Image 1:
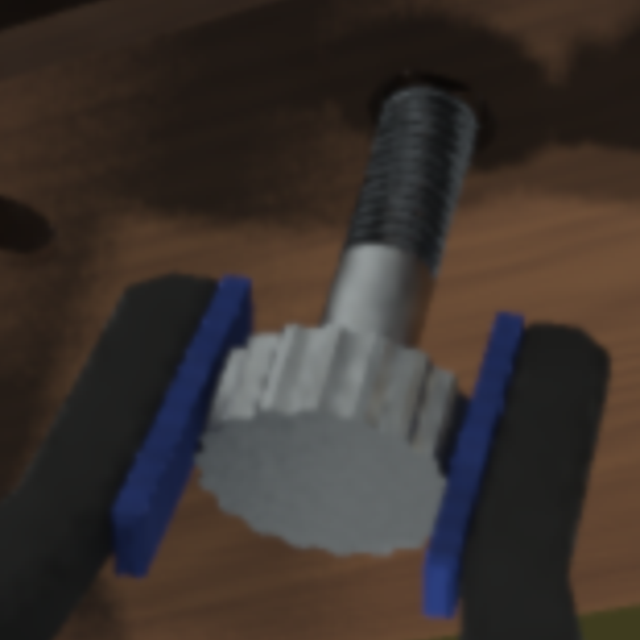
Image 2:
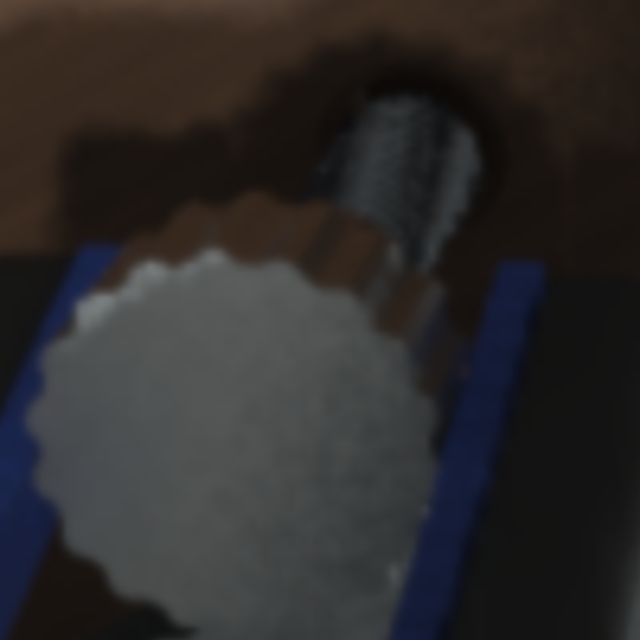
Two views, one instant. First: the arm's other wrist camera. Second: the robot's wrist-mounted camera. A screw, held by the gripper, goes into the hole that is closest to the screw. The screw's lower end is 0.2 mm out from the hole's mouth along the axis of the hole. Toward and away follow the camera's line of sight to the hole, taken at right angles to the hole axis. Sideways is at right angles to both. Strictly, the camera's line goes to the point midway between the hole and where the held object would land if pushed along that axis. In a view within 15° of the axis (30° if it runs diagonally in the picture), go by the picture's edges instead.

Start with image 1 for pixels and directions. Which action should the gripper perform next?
It's lined up and straight, so push it straight in.
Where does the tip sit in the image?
[431, 117]
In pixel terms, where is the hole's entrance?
[432, 117]
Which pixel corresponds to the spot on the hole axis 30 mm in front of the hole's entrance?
[311, 540]
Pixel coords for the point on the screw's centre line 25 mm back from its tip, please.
[333, 460]
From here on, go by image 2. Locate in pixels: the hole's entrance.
[411, 153]
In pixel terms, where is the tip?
[411, 158]
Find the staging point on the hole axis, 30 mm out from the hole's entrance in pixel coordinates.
[206, 487]
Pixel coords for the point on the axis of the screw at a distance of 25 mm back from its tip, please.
[247, 426]
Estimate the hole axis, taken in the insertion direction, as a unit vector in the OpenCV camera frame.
[0.05, -0.26, 0.96]
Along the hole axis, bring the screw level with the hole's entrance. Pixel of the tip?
[412, 157]
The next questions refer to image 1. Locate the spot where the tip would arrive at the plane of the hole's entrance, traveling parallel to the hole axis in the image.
[432, 115]
